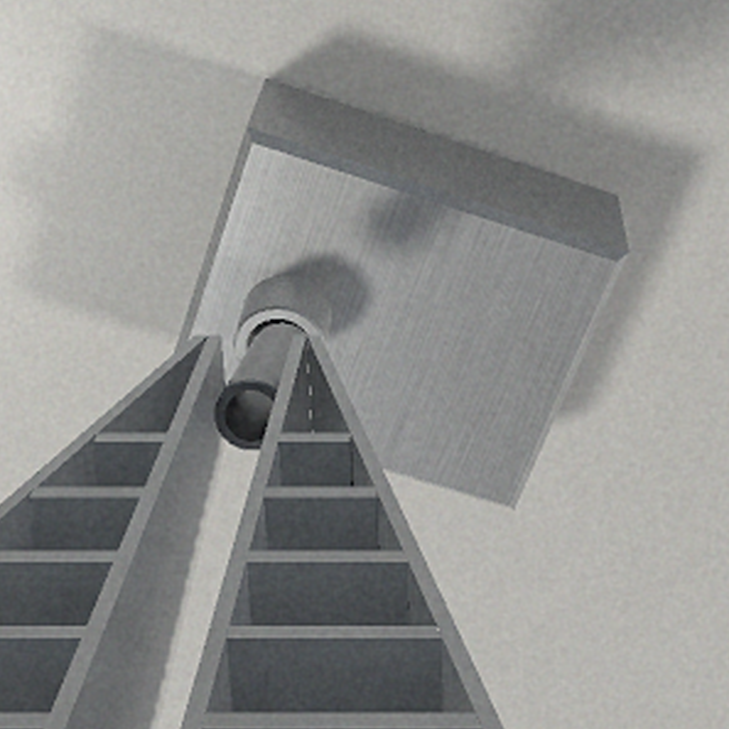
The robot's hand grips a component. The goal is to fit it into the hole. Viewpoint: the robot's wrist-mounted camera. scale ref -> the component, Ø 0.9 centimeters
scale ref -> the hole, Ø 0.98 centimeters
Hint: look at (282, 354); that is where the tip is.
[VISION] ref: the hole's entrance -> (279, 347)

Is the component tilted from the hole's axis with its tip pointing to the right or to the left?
Right
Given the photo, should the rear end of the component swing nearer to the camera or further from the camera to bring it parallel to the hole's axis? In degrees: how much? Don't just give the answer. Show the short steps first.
Tip at (282, 354)
20 mm back along its center line: (259, 399)
If it were straight, that would be at (263, 435)
The difference has a component of 31.6 px nearer to the camera
At about 6.72 px/mm, that's 31.6 / 6.72 = 4.7 mm
Its rear end leans asin(4.7 / 20) = 14° that way, so its tip points further from the camera
=> Further, 14°
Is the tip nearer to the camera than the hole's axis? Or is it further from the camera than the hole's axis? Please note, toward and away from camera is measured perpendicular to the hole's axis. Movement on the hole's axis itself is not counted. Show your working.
Tip at (282, 354), hole at (279, 347)
Gap along the axis ≈ 12.3 mm
Pushed straight in, it lands at (292, 312)
Its miss has a component of 37.8 px nearer to the camera
Scale that way ≈ 5.9 px/mm
Offset = 37.8 / 5.9 = 6.4 mm
=> Nearer
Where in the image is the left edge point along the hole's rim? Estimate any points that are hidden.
(246, 340)
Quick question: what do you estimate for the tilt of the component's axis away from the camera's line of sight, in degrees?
18°
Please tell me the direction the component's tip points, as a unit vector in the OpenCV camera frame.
[0.01, -0.16, 0.99]
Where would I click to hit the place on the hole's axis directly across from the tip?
(268, 391)
